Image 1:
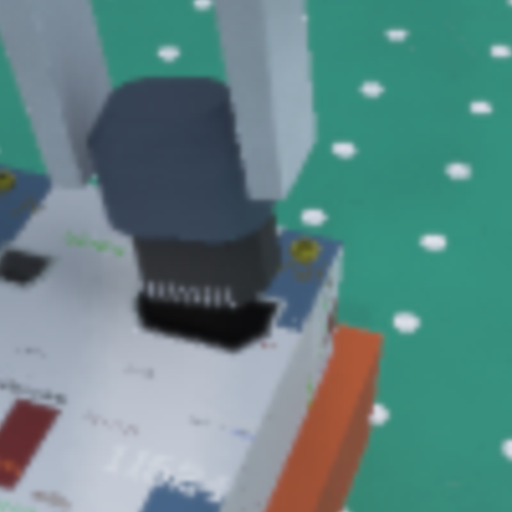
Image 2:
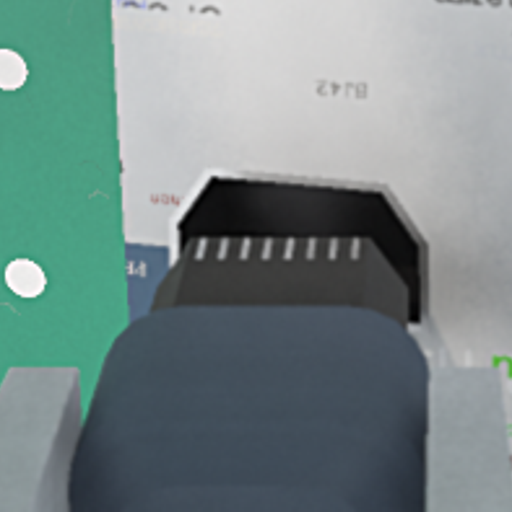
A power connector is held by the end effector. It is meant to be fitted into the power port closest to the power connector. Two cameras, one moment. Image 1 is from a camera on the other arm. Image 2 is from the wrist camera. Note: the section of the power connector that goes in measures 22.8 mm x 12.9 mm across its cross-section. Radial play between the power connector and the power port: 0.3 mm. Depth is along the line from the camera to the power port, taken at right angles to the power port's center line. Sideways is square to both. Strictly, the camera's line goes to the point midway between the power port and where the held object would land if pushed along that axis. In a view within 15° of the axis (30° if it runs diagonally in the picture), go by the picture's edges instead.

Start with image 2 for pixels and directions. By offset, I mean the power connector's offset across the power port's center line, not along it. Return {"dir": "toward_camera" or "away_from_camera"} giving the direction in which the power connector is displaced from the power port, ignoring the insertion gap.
{"dir": "away_from_camera"}
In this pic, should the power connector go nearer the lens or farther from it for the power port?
Nearer
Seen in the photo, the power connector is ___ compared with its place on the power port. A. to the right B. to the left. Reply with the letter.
A
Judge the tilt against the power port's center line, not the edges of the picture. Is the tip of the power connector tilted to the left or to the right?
The tip is tilted to the left.
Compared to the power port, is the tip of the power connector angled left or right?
Left.
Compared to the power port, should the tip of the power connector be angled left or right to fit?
Right.
